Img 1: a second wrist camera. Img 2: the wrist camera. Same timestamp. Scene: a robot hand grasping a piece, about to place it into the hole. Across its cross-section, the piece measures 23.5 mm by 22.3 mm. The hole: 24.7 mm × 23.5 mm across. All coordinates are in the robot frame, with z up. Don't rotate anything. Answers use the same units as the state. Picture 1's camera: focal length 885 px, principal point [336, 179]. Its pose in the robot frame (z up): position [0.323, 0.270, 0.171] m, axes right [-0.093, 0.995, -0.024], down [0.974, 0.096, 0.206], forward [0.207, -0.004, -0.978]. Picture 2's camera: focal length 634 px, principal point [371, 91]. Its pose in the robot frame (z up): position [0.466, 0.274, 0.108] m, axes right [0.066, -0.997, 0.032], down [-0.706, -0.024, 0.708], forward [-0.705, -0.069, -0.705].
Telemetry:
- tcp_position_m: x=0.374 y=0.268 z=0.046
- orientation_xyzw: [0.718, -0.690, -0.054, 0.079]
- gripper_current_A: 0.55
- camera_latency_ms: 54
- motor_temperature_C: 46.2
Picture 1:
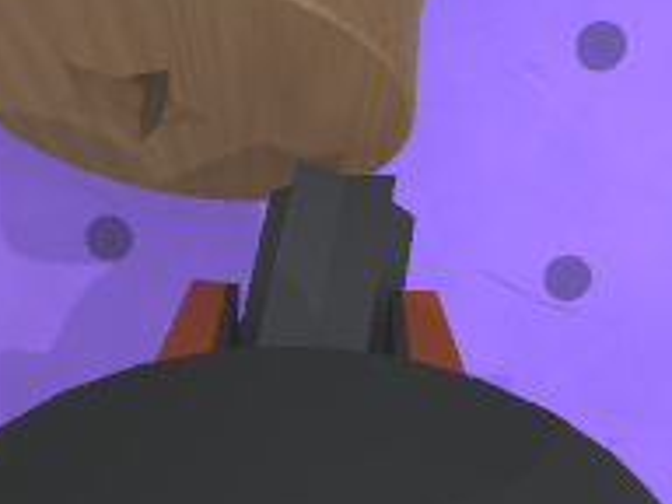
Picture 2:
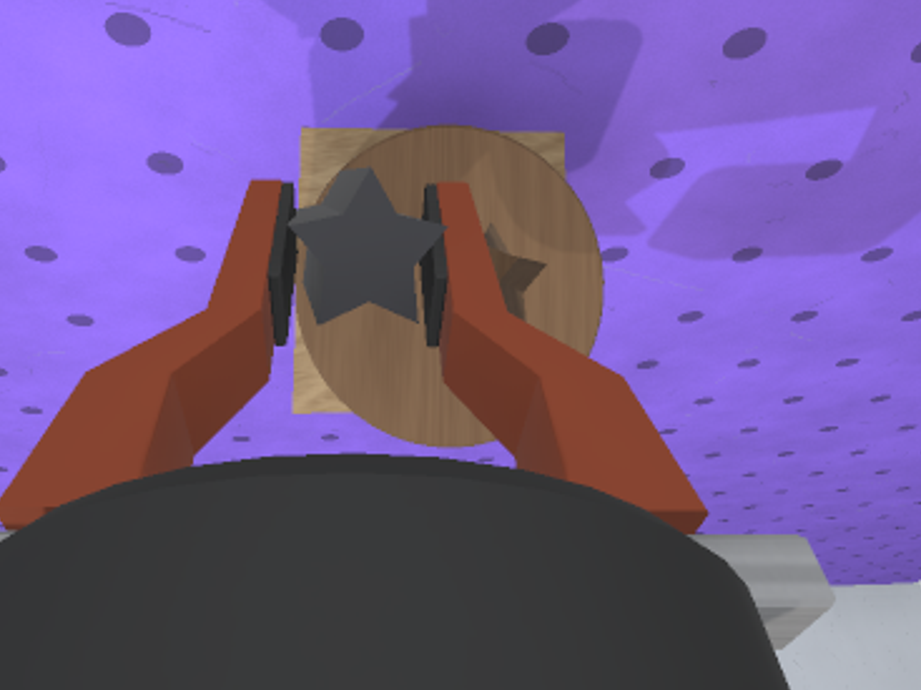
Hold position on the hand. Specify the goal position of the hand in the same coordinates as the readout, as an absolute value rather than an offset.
x=0.374 y=0.268 z=0.046
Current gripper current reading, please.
0.55 A
